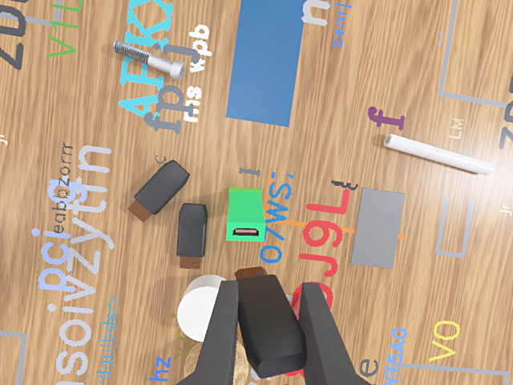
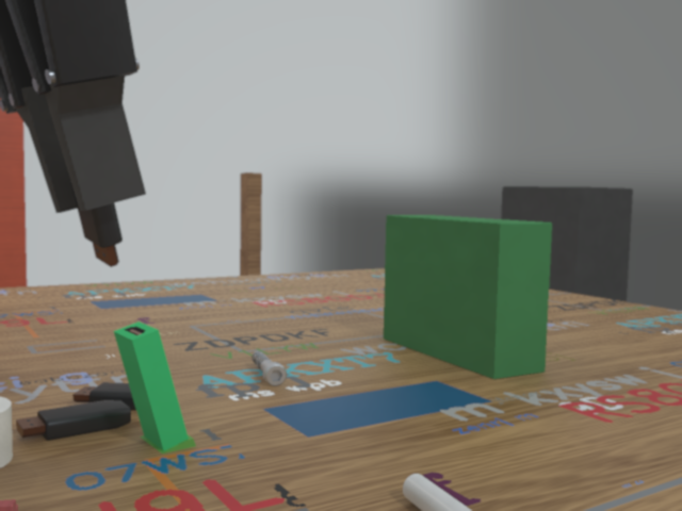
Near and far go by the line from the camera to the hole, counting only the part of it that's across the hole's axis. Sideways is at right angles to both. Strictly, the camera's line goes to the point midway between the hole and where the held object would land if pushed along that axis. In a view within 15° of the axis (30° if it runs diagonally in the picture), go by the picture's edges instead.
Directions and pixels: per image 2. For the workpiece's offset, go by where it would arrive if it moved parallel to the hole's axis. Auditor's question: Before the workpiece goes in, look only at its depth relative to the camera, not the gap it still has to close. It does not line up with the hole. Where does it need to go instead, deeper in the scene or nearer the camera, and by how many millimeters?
Deeper in the scene, 2.4 mm
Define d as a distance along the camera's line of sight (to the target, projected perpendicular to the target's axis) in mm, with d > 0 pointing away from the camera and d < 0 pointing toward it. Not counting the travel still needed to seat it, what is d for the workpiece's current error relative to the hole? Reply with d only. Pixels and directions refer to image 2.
-2.4
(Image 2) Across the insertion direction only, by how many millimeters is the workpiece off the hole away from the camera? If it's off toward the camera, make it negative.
-2.4 mm
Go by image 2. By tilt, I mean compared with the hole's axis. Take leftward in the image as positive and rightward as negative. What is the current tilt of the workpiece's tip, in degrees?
3°
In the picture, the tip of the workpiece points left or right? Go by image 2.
left
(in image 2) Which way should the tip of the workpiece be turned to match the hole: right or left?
Right
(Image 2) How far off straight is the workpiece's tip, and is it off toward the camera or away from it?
11°, away from the camera
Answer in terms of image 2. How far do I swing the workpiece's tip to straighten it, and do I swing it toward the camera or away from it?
11°, toward the camera
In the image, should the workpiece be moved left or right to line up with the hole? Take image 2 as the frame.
Right
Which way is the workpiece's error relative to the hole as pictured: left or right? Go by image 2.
Left
